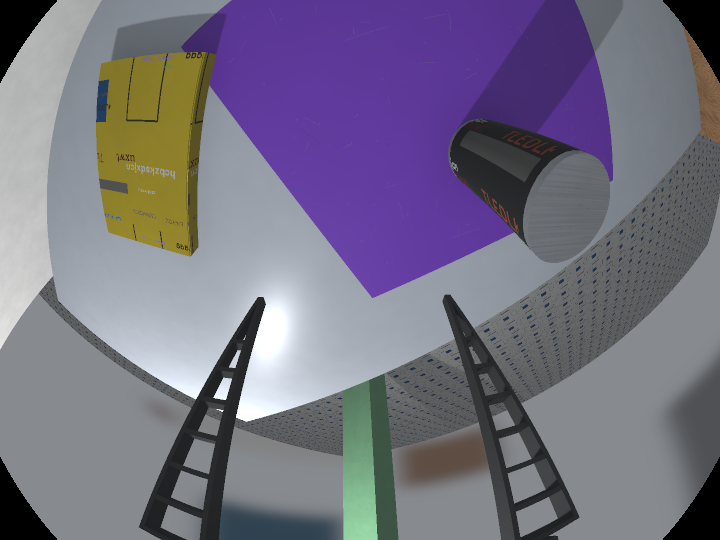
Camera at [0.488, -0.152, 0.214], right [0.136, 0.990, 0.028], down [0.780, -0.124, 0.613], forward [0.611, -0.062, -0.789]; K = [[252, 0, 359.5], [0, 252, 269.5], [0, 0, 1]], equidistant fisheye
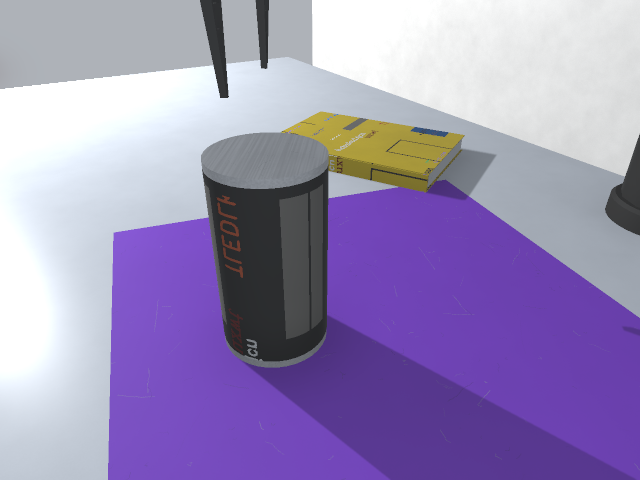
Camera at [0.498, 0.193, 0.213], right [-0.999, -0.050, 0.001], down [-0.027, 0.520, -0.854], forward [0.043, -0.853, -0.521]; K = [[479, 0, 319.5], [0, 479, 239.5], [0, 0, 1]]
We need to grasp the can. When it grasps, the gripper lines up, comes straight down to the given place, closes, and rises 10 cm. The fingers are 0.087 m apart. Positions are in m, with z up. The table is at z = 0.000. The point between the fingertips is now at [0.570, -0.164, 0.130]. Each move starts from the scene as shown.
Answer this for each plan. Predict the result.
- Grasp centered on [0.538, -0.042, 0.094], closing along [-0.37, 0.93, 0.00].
It's held firmly, and lifts cleanly.
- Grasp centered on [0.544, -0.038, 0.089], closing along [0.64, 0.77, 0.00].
It's held firmly, and lifts cleanly.
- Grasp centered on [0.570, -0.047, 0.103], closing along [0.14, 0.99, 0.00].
It slips out as the fingers close.
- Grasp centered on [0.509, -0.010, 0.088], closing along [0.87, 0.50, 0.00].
The fingers miss it, and close on air.
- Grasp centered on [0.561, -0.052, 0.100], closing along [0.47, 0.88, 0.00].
It slips out as the fingers close.
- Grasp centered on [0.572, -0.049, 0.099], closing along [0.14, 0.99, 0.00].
A finger catches its edge, and pushes it aside.
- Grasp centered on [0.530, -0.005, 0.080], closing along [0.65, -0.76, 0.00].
A finger hits the can on the way in.
